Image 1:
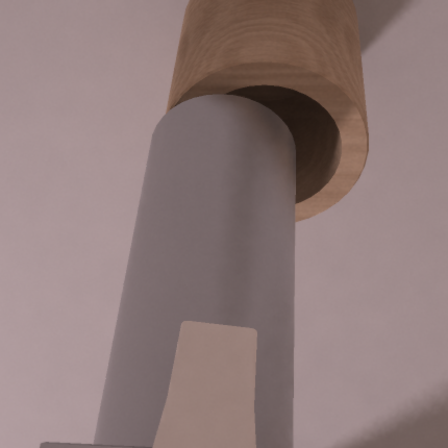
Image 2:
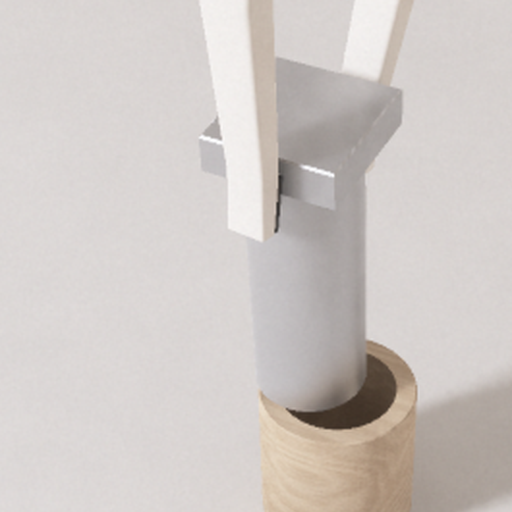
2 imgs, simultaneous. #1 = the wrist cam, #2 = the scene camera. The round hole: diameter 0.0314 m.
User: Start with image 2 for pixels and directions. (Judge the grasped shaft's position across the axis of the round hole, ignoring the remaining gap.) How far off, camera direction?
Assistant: 4.3 mm too far from the camera.
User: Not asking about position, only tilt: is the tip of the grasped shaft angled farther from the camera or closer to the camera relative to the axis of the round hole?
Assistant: farther
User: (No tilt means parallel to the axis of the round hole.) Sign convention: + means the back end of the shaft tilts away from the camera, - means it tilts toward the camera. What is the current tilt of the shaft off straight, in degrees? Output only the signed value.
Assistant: -2
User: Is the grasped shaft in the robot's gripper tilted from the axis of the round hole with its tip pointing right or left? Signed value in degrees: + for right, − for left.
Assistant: 1
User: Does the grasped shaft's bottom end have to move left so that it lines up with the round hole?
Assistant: no
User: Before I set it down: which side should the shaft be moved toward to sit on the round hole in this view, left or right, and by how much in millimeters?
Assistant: Right, 7.0 millimeters
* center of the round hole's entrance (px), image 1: [263, 151]
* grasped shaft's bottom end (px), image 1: [222, 155]
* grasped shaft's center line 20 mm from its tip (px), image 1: [215, 225]
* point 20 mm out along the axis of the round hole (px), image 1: [260, 218]
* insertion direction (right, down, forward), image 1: [0.08, -0.75, 0.66]
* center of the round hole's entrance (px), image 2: [337, 387]
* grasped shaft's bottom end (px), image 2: [310, 371]
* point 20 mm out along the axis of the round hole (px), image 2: [337, 332]
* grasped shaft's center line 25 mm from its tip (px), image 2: [308, 304]
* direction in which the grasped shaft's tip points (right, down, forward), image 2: [0.11, 0.67, 0.73]
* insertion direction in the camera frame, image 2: [0.09, 0.69, 0.71]
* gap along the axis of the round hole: 1.9 mm
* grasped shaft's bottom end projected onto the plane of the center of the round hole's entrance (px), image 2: [310, 376]
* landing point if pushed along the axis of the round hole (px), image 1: [223, 149]
